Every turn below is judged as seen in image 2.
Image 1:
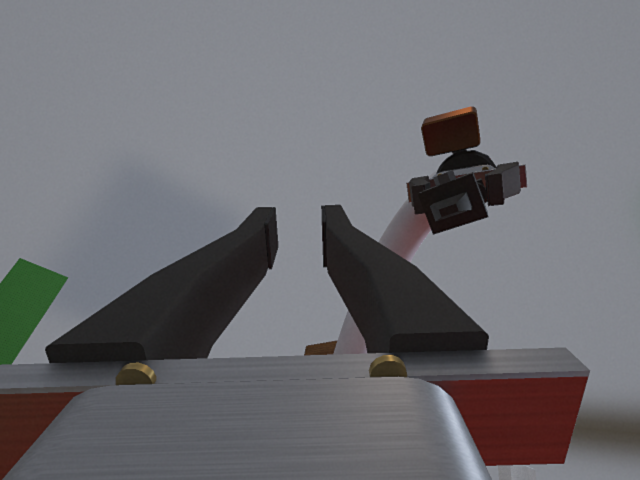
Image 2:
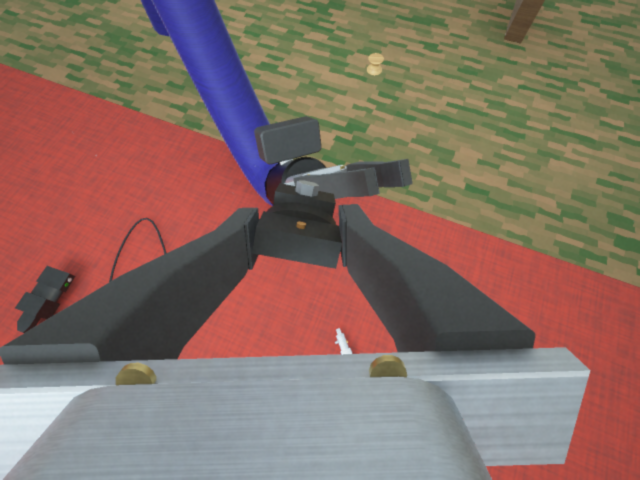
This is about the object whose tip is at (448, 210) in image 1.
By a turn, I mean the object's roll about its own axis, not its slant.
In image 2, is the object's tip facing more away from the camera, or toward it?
away

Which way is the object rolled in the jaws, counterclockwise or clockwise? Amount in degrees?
13° clockwise
